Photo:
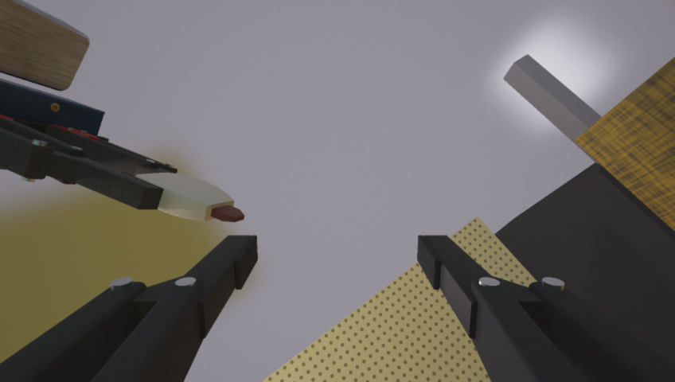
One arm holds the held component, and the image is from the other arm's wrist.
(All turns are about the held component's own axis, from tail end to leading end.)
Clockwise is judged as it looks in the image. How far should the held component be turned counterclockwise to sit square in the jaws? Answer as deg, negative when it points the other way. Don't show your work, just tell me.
-11

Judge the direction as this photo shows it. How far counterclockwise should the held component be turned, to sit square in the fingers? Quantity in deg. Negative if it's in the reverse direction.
-11

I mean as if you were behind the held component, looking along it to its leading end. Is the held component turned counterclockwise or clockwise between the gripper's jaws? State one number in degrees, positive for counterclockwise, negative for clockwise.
-11
